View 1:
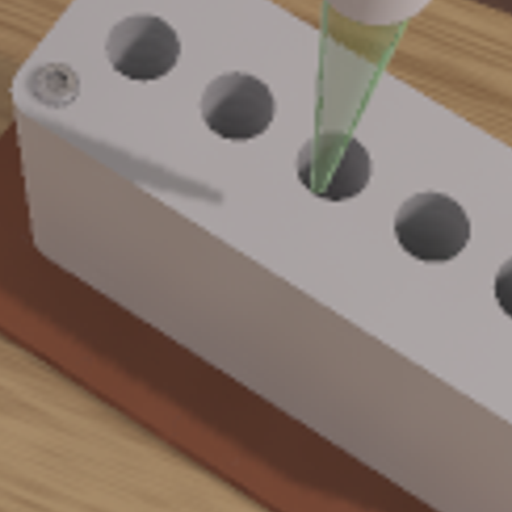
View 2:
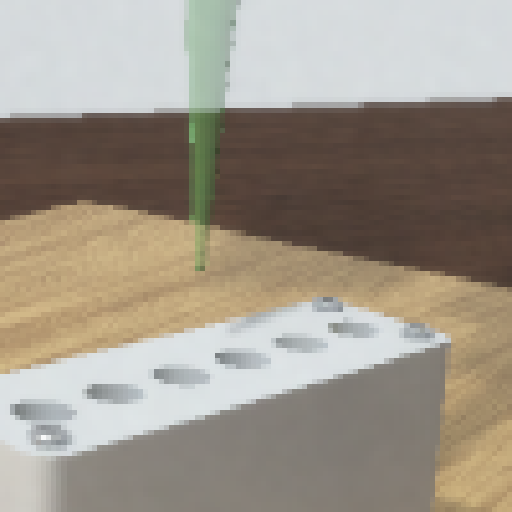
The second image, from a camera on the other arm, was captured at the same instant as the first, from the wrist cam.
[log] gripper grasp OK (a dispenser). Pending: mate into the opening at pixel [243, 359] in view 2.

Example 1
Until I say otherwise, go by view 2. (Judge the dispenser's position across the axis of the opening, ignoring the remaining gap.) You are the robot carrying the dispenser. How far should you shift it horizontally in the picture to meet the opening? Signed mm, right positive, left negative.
+8.3 mm
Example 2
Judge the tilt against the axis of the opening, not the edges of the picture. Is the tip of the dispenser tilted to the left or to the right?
The tip is tilted to the right.
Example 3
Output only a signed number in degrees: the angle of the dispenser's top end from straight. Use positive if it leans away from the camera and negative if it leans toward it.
3
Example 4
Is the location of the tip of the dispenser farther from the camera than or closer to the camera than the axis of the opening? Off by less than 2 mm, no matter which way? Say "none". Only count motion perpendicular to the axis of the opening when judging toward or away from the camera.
farther
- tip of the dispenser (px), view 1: (317, 187)
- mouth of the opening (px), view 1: (333, 166)
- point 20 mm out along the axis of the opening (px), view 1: (360, 91)
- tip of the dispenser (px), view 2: (200, 269)
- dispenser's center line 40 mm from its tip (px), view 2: (210, 33)
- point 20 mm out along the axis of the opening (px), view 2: (251, 244)
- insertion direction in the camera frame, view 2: [-0.09, 0.99, 0.13]
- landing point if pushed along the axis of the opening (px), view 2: (195, 345)
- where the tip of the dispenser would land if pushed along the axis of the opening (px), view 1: (302, 230)
